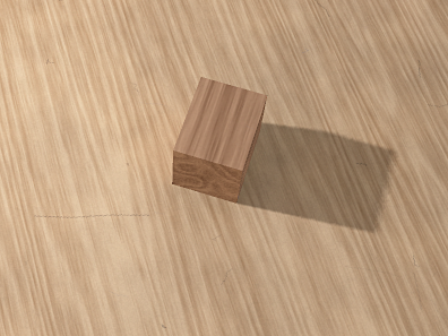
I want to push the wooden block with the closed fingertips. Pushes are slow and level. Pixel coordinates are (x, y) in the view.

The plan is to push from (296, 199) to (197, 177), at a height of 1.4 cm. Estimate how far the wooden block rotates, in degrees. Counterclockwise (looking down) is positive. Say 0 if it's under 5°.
-54
